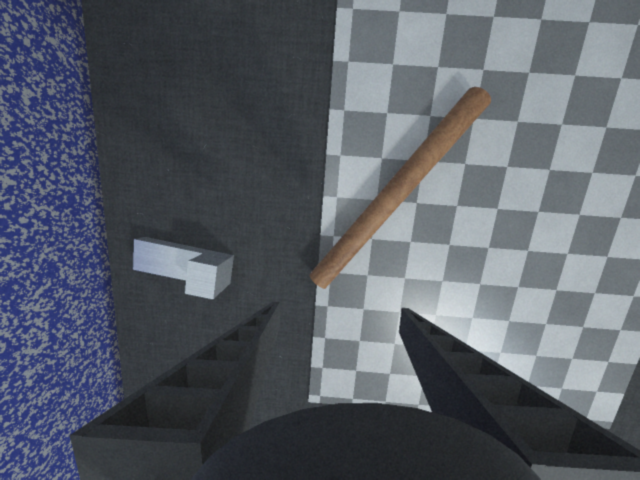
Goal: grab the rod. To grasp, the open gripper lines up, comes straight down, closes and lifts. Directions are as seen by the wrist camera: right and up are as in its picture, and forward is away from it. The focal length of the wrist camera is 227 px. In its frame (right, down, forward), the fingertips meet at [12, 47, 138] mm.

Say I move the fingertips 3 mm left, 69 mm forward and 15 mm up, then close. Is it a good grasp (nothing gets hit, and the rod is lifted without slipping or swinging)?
No.

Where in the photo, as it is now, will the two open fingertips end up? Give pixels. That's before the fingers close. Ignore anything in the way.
[289, 272] and [369, 276]

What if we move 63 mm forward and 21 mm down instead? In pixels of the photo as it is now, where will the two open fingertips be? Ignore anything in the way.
[292, 314] and [374, 318]

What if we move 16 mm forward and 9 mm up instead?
[283, 293] and [391, 298]

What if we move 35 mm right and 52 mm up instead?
[336, 229] and [457, 233]

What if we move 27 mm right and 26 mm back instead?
[323, 331] and [472, 338]

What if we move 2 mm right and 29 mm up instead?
[282, 266] and [402, 271]

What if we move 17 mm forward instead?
[284, 306] and [391, 311]

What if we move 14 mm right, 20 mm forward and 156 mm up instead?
[304, 83] and [409, 85]

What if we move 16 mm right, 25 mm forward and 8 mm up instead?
[308, 292] and [410, 296]
